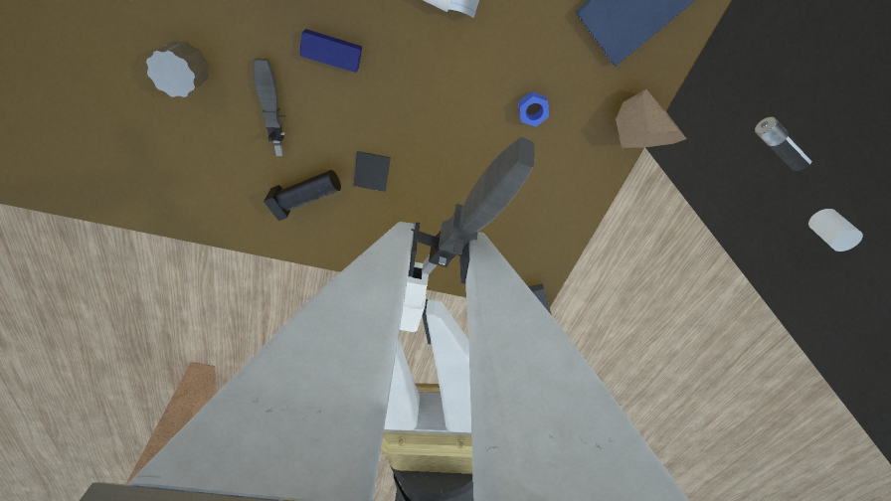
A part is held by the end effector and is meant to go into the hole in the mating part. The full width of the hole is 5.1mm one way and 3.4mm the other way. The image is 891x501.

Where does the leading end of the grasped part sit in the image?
(425, 268)
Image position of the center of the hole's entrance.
(417, 273)
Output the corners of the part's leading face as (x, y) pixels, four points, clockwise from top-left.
(423, 262), (430, 264), (428, 274), (421, 272)
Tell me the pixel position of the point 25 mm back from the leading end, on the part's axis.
(453, 236)
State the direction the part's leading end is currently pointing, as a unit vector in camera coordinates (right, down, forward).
[-0.39, 0.43, 0.81]
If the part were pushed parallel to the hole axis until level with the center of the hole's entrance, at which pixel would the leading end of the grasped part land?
(424, 273)
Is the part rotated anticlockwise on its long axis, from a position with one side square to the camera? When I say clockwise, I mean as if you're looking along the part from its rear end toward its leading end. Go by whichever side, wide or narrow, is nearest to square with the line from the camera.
yes
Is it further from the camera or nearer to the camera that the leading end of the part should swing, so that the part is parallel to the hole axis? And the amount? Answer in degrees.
8.6° nearer
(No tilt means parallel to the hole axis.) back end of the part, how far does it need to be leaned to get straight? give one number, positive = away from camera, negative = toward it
+8.6°
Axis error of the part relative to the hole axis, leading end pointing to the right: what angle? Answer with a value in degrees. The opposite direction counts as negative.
-13.2
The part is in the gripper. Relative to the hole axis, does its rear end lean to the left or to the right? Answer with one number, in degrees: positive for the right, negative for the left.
13.2
